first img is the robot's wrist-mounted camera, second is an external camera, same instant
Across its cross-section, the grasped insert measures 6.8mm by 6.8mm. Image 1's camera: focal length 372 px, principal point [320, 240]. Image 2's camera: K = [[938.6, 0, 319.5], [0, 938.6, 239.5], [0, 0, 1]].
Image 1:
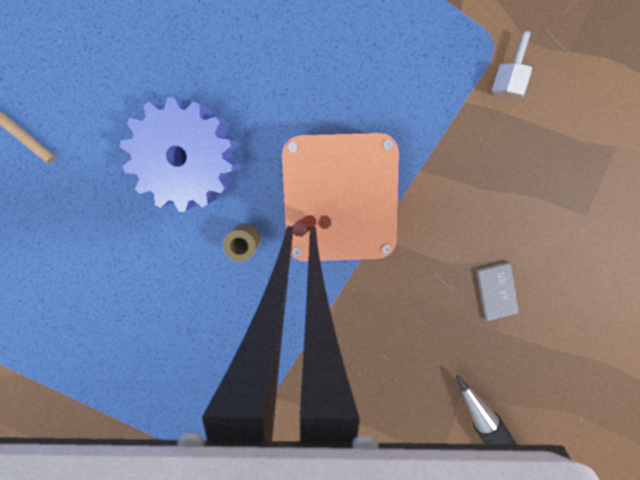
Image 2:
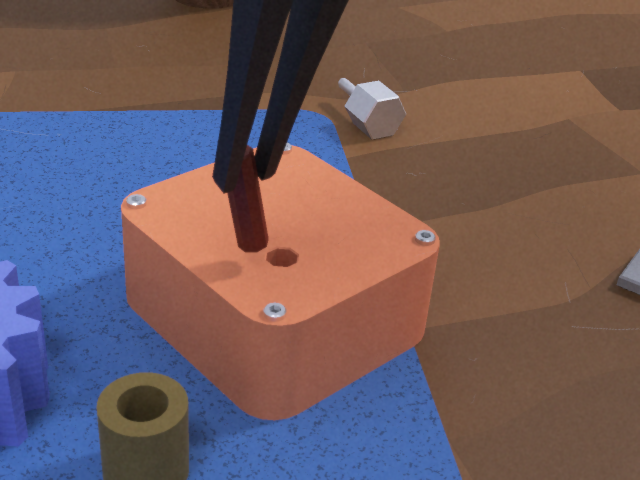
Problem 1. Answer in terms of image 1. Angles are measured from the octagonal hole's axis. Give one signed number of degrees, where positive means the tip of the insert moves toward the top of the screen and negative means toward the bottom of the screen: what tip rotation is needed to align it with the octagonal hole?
3
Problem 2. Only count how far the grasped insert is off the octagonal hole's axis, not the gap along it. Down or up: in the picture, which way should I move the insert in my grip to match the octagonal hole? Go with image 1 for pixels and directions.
down
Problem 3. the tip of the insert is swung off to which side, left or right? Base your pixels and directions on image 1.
right
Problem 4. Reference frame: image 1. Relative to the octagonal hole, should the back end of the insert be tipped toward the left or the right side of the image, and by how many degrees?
Toward the right side, 10 degrees
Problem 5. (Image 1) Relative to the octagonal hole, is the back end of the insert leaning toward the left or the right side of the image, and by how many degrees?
Toward the left side, 10 degrees
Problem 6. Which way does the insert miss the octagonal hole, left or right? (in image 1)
left
